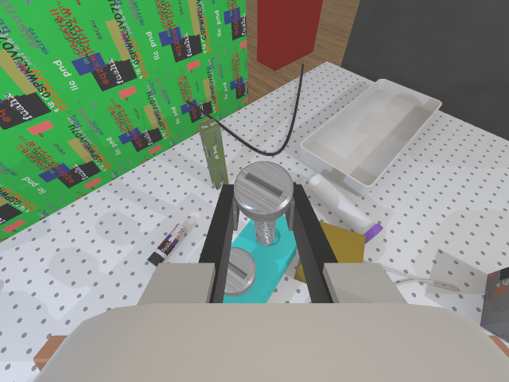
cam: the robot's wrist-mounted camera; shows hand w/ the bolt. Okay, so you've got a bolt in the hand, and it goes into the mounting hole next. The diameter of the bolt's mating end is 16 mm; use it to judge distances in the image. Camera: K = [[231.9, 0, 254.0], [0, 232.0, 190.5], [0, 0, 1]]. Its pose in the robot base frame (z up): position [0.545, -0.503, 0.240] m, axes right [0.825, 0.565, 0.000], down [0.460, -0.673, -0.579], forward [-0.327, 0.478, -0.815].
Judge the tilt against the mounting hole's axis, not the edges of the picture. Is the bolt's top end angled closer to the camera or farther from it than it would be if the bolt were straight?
It's angled closer to the camera.

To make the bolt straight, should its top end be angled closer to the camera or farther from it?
It should be angled farther from the camera.

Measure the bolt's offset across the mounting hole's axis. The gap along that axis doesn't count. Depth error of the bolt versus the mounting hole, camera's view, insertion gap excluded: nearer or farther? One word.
nearer

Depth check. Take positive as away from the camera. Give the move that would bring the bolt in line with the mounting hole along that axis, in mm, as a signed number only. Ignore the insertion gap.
+3.7

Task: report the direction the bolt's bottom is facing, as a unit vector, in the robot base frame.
[-0.04, 0.16, -0.99]

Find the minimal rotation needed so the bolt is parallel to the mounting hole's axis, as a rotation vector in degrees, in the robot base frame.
[-9, -3, 0]

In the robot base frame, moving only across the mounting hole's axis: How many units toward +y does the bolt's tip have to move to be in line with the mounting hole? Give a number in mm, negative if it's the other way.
4.9

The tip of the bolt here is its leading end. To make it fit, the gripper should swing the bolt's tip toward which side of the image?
Left

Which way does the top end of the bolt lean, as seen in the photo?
Left

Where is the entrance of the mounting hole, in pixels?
[269, 235]

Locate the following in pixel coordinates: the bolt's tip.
[265, 236]

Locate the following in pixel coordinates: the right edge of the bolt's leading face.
[273, 237]

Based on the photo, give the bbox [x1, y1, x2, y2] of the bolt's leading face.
[257, 228, 273, 244]

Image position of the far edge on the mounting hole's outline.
[270, 227]

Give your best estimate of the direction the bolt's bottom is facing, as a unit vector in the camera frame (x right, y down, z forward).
[0.05, 0.44, 0.89]

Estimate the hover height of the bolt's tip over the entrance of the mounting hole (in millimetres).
4.6 mm

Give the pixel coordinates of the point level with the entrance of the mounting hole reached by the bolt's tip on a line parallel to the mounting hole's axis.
[265, 238]

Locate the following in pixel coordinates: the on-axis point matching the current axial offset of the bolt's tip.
[269, 233]

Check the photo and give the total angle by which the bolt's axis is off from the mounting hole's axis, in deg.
10°
